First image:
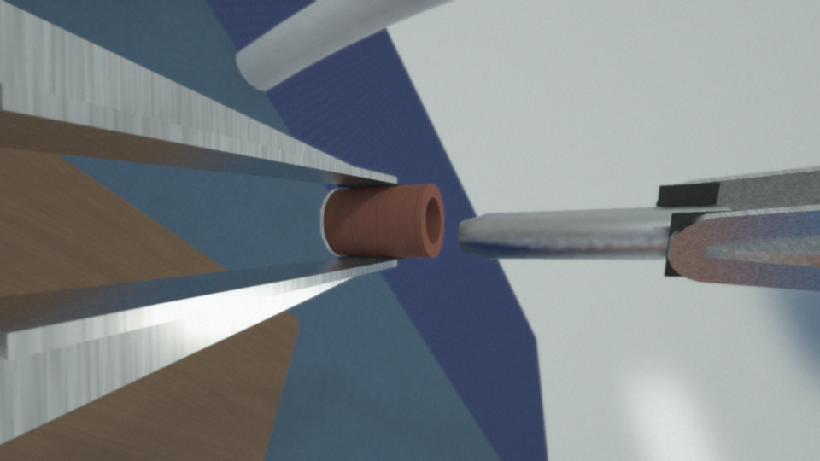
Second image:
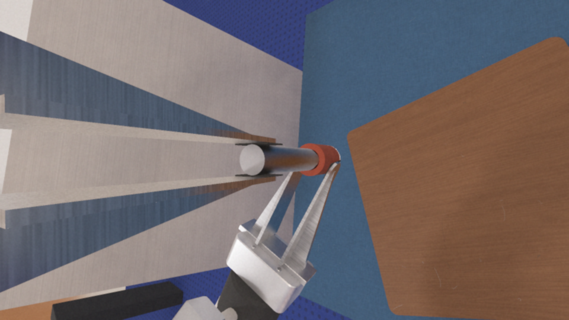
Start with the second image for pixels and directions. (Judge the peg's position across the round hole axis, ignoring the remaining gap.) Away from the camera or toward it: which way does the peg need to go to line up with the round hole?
away
